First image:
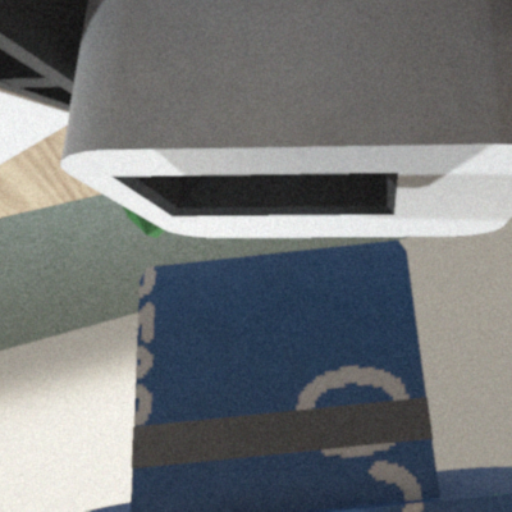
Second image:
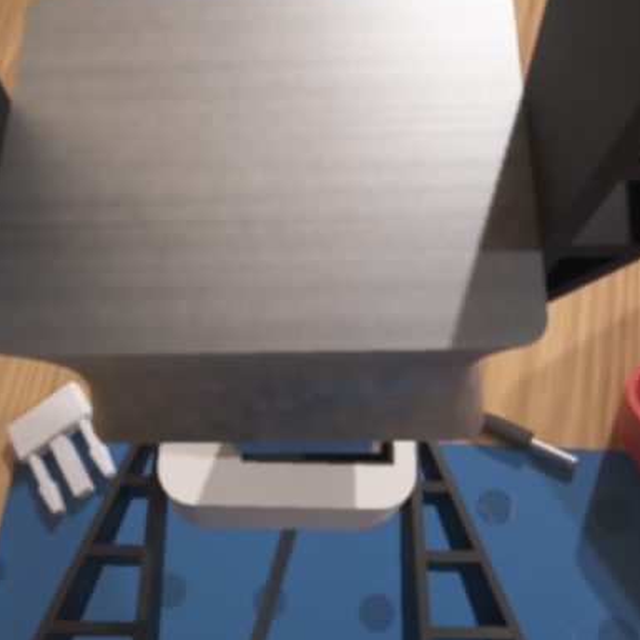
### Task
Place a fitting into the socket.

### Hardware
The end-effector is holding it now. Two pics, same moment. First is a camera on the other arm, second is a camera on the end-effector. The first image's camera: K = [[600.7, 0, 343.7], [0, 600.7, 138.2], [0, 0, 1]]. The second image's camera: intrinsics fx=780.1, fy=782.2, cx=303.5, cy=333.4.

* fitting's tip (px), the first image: [284, 267]
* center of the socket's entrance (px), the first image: [269, 197]
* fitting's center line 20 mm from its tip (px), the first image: [295, 468]
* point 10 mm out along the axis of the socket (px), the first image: [265, 281]
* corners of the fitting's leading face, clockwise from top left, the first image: [148, 266], [398, 239], [396, 268], [193, 290]
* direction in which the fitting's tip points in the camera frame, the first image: [-0.09, -0.92, 0.39]
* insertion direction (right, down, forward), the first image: [0.00, -0.94, 0.34]
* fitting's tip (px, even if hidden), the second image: [308, 412]
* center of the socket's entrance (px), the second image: [318, 415]
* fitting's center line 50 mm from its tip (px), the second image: [290, 312]
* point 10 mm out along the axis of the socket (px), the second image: [321, 399]
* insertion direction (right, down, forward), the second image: [-0.05, 0.41, 0.91]
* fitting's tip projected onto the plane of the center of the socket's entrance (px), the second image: [305, 425]
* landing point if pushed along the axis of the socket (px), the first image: [287, 193]
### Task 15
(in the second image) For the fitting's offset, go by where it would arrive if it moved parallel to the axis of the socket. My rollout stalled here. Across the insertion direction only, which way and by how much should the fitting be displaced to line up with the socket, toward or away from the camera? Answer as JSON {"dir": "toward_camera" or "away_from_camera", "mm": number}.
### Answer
{"dir": "away_from_camera", "mm": 2.6}
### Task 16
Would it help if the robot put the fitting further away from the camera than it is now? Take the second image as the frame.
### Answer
Yes
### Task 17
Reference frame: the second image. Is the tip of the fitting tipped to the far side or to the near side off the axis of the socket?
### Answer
far side
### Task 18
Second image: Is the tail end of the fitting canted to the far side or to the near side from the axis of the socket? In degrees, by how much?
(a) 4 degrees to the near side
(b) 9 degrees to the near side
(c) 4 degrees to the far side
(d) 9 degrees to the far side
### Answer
a
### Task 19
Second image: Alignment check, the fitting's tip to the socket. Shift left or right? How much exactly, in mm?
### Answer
right, 2.1 mm
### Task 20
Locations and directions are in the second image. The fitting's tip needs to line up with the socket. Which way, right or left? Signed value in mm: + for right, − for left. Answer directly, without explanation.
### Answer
2.1
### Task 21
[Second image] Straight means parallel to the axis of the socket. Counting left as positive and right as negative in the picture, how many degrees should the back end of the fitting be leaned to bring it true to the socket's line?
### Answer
-5°
